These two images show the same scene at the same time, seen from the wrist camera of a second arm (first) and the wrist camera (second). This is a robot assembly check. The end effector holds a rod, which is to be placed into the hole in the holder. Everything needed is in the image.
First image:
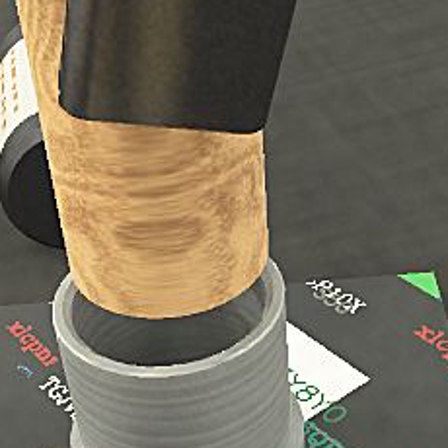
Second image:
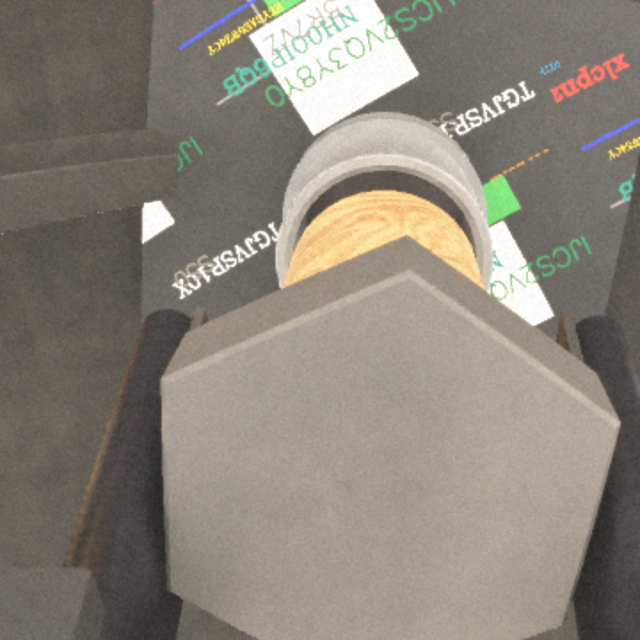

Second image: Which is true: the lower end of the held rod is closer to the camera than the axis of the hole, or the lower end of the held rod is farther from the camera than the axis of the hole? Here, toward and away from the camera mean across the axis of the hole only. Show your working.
The second image: tip at (383, 282), hole at (384, 262)
The first image: tip at (168, 254), hole at (166, 294)
Let g be the gap along the axis, d the offset away from the second image's camera, and s the offset to the right in the second image
s ≈ -0.1 mm
In the second image it looks 3.2 mm out along the axis: 0.29 g + 0.96 d = 3.2
In the first image it looks 5.8 mm out along the axis: 0.78 g + 0.01 d + 0.62 s = 5.8
Solving: g = 7.5 mm, d = 1.1 mm
Final answer: farther

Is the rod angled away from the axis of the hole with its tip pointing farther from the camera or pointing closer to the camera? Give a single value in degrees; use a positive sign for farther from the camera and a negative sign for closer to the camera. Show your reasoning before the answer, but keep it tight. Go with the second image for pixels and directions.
Tip at (383, 282)
50 mm back along its center line: (381, 437)
If it were straight, that would be at (381, 434)
The difference has a component of 3.3 px farther from the camera
At about 8.65 px/mm, that's 3.3 / 8.65 = 0.4 mm
Its rear end leans asin(0.4 / 50) = 0° that way
Final answer: 0

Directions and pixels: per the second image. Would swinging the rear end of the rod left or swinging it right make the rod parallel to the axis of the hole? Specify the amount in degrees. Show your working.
Tip at (383, 282)
50 mm back along its center line: (381, 437)
If it were straight, that would be at (381, 434)
The difference has a component of 0.3 px left
At about 9.8 px/mm, that's 0.3 / 9.8 = 0.0 mm
Its rear end leans asin(0.0 / 50) = 0° that way
Final answer: 0°
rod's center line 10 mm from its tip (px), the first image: (161, 197)
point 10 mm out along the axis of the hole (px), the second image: (384, 280)
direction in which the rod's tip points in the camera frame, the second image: [0.03, -0.50, 0.86]
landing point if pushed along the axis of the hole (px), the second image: (384, 268)
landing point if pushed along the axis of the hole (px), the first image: (173, 293)
